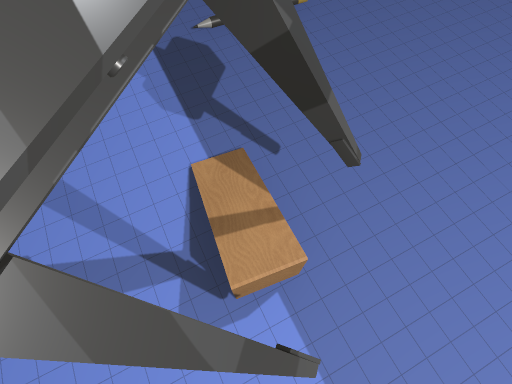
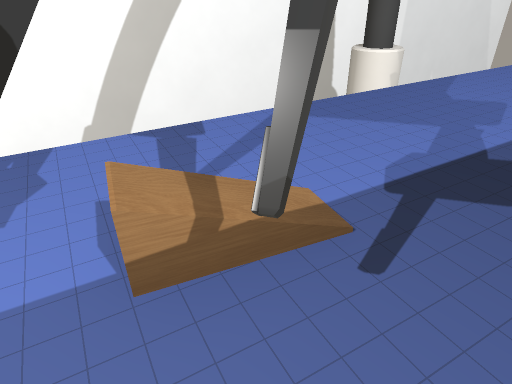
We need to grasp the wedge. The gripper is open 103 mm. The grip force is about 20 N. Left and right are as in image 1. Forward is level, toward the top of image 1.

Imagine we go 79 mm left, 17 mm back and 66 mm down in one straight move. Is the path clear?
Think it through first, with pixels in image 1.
Path of the gripper's tip: [336, 248] to [202, 298]
Height above the table: 60 mm to -7 mm
After 54 mm, a finger hits the wedge at [273, 200].
Answer: No.
